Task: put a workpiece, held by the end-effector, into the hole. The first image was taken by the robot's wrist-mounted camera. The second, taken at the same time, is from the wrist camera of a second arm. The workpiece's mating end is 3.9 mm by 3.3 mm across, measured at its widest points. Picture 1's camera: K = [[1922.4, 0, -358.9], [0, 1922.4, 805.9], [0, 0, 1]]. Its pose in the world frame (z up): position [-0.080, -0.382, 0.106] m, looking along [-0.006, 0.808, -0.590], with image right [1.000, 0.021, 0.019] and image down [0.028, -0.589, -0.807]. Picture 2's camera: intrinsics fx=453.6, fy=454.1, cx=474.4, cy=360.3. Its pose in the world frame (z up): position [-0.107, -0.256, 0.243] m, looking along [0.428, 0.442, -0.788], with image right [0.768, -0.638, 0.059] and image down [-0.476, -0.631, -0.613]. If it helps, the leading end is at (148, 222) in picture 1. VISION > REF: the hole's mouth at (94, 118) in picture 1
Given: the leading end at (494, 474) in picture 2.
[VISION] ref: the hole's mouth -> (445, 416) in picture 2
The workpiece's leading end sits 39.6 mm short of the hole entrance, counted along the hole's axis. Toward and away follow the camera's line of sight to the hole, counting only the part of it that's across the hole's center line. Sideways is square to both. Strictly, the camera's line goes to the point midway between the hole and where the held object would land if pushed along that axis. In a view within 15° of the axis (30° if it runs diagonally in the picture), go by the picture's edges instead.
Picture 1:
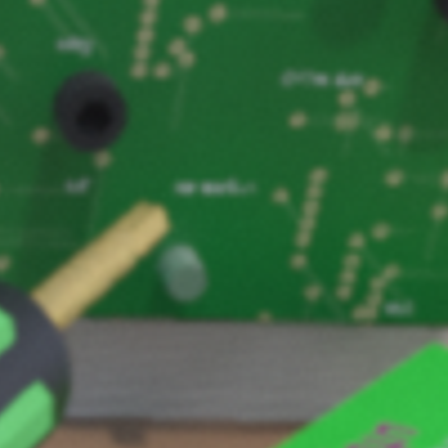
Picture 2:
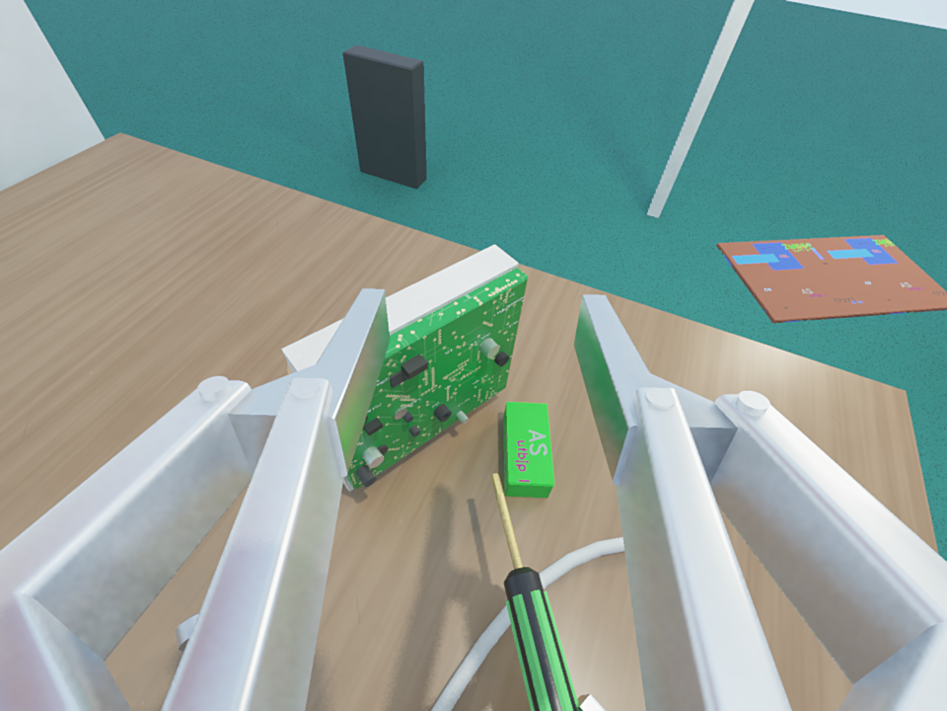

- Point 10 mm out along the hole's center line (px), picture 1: (109, 146)
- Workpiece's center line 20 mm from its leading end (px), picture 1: (82, 280)
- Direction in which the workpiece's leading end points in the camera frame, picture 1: [0.48, -0.48, 0.74]
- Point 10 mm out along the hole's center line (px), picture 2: (458, 430)
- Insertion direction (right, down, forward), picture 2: [-0.64, -0.63, 0.44]
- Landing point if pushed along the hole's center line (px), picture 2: (443, 416)
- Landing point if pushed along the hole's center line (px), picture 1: (80, 99)
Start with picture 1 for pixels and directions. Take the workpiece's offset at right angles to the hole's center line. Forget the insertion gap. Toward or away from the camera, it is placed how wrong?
Too much toward the camera
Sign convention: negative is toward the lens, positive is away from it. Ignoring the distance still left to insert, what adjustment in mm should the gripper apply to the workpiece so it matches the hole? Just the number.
3
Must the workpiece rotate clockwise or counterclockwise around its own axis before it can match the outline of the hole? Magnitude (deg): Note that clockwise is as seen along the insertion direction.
Can't tell exactly from this view: probably between 5 deg clockwise and 27 deg counterclockwise. I'd look again from closer, or from another side.
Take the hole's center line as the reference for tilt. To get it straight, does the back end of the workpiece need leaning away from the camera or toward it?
Away from the camera
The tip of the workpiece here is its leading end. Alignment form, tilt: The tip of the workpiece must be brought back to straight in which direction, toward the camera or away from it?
The tip must be brought back 19° toward the camera.
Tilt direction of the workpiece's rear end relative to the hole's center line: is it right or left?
Left
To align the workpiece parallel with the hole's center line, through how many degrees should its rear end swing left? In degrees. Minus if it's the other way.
-20
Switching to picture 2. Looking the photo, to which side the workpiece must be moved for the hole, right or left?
Right
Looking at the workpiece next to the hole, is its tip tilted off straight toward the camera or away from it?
Its tip is tilted off away from the camera.
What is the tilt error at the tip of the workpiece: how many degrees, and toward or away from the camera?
13° away from the camera
